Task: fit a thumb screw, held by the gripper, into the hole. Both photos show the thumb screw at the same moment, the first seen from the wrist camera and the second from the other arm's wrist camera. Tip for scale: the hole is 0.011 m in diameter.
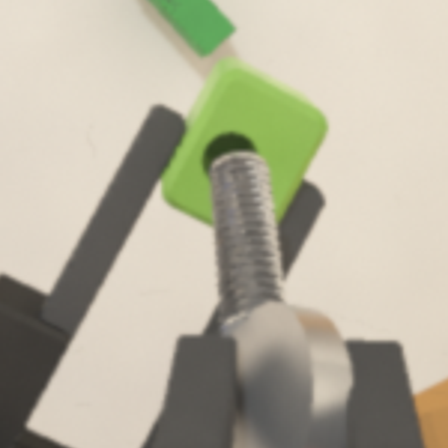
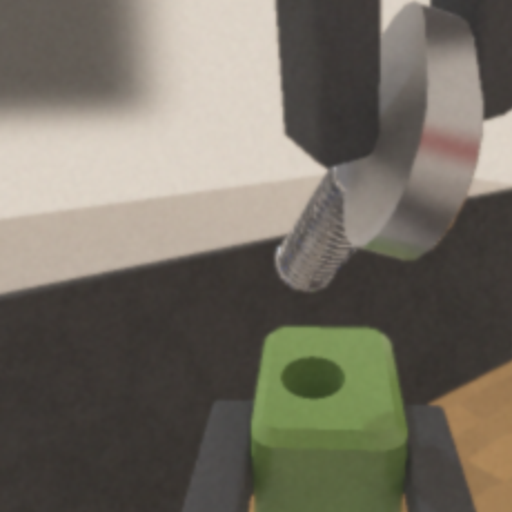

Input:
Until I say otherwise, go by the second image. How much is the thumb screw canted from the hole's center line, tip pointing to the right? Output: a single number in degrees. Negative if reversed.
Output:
-19

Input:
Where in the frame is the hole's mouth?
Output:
(312, 376)

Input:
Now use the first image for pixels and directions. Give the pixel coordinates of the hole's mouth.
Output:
(230, 160)

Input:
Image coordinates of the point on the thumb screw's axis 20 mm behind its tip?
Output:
(250, 284)

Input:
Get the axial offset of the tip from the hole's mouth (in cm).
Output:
1.9

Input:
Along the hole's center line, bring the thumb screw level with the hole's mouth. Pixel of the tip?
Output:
(231, 141)

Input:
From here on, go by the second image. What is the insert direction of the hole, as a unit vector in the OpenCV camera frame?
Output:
[0.00, 0.96, 0.29]

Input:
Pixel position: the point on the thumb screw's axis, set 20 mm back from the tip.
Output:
(349, 202)

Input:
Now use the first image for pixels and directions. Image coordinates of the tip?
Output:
(238, 168)

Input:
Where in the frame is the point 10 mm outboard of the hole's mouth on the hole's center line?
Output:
(234, 175)

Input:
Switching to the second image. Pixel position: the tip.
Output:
(303, 265)

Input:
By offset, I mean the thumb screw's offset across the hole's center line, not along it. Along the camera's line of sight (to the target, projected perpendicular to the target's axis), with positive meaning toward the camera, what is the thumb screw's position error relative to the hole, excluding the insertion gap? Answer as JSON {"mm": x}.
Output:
{"mm": -3}

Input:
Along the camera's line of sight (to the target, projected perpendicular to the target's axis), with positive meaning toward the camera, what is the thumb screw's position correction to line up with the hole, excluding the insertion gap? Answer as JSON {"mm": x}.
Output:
{"mm": 3}

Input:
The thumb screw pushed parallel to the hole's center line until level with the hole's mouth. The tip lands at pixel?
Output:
(303, 364)

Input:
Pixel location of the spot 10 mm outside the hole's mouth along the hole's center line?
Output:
(313, 325)

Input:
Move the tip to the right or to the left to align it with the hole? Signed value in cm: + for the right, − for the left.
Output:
0.2

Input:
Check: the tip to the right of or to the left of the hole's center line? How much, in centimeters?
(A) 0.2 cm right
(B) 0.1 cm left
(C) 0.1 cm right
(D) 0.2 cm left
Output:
D

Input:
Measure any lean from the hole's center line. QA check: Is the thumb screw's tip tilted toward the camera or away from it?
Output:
The tip is tilted 36° away from the camera.

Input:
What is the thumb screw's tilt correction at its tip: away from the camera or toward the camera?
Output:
The tip needs 36° toward the camera.
